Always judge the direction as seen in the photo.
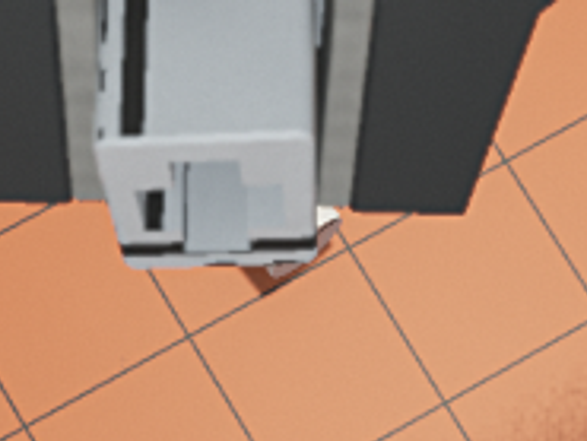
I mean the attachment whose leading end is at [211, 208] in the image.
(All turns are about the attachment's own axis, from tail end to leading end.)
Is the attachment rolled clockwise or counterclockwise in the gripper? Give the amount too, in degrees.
6° counterclockwise
